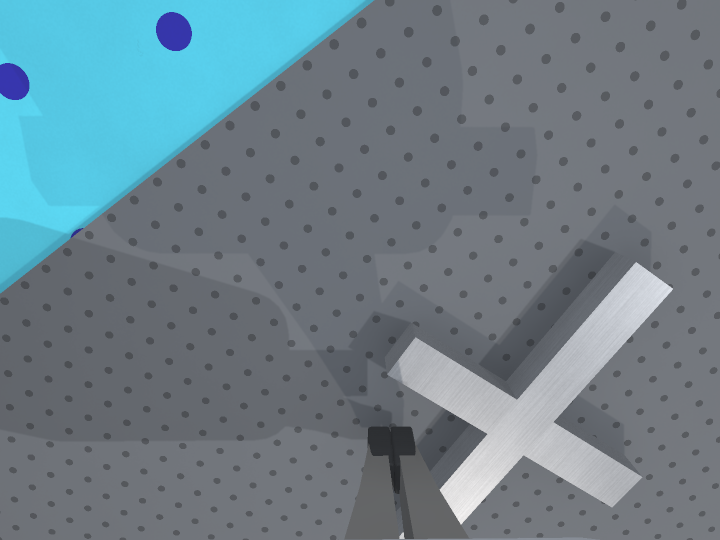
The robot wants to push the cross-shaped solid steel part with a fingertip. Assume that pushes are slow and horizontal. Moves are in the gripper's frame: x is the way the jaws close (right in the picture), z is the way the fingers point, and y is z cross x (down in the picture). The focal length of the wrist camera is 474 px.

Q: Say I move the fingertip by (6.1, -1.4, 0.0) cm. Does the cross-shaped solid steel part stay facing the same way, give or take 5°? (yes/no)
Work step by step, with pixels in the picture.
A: The push goes from (389, 440) to (560, 406).
In the picture, it goes mostly right.
The center of mass is at (514, 417).
The push's line passes through the center of mass.
Pushing right, through the center of mass, slides it with almost no turn.
Answer: yes

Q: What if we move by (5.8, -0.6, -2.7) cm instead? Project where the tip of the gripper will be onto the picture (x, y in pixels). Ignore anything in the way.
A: (581, 478)

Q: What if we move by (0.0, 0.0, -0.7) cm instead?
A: (391, 453)

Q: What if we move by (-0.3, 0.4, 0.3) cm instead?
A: (379, 444)

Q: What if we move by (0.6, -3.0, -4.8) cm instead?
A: (431, 459)

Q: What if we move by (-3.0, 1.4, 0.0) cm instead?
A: (308, 472)

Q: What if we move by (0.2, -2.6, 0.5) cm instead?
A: (395, 370)
